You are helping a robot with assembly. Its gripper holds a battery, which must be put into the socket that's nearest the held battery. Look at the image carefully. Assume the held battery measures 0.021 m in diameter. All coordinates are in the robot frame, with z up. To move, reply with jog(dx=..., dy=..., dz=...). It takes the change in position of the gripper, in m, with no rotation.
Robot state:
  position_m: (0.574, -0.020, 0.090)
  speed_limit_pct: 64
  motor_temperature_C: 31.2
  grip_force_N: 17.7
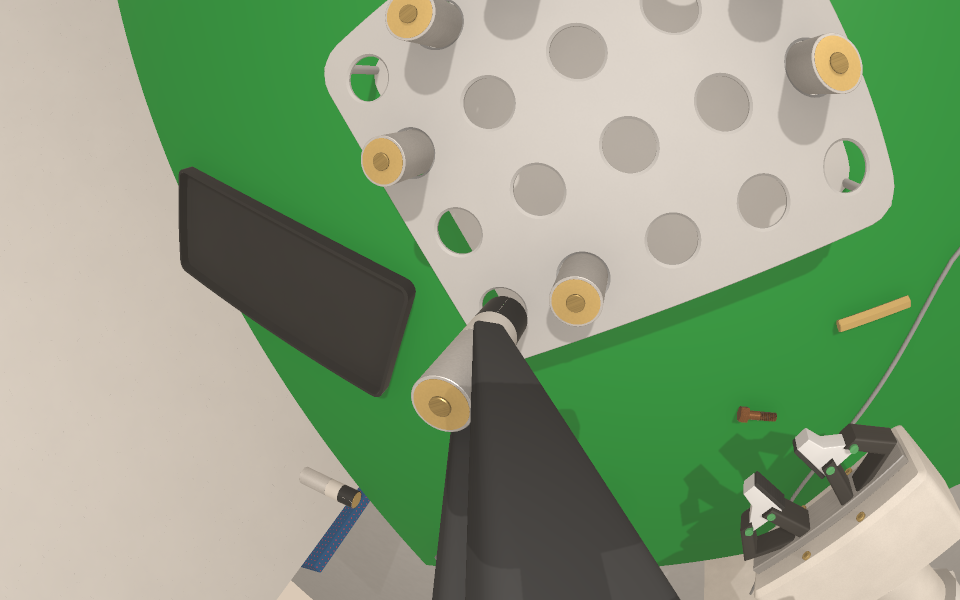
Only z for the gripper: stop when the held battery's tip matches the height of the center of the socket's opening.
jog(dx=0.000, dy=0.000, dz=-0.009)
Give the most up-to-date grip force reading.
17.7 N
